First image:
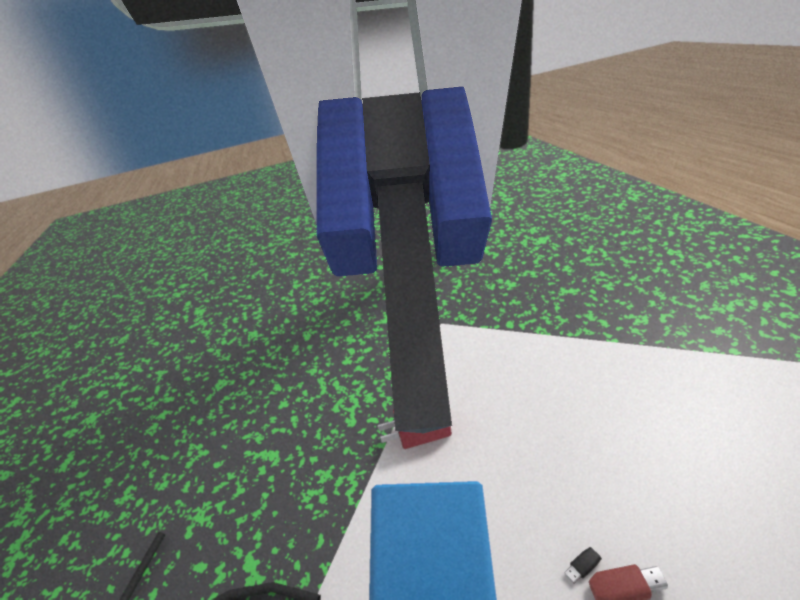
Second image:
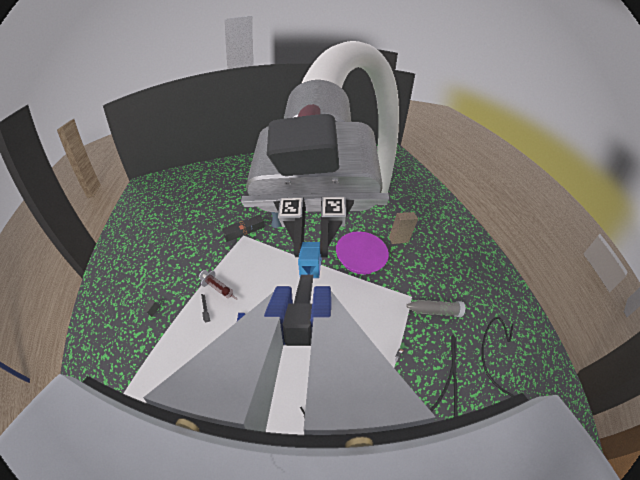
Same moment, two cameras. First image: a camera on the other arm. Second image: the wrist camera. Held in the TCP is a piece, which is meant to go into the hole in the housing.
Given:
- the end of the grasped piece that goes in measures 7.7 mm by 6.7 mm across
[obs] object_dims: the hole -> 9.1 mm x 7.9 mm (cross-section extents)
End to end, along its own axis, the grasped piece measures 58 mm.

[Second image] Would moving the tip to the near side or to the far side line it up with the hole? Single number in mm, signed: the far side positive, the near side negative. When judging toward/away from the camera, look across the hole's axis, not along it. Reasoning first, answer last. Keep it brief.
The second image: tip at (307, 277), hole at (308, 269)
The first image: tip at (423, 430), hole at (427, 496)
Let g be the gap along the axis, d the offset away from the second image's camera, and s the offset to the right in the second image
s ≈ 0.0 mm
In the second image it looks 5.0 mm out along the axis: 0.58 g + 0.81 d = 5.0
In the first image it looks 8.4 mm out along the axis: 0.98 g - 0.21 d - 0.04 s = 8.4
Solving: g = 8.6 mm, d = 0.0 mm
=> 0.0

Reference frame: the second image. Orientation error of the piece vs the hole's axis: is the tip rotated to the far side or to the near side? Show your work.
Tip at (307, 277)
50 mm back along its center line: (299, 324)
If it were straight, that would be at (295, 345)
The difference has a component of 18.0 px to the near side
At about 1.45 px/mm, that's 18.0 / 1.45 = 12.4 mm
Its rear end leans asin(12.4 / 50) = 14° that way, so its tip points to the far side
=> Far side
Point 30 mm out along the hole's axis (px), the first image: (417, 306)
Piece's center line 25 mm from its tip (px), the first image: (408, 270)
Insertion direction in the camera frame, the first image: [0.02, 0.80, -0.60]
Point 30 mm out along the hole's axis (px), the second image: (303, 302)
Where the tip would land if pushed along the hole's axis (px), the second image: (308, 269)
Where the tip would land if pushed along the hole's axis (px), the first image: (427, 496)

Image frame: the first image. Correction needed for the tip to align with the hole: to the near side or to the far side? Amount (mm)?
0.0 mm
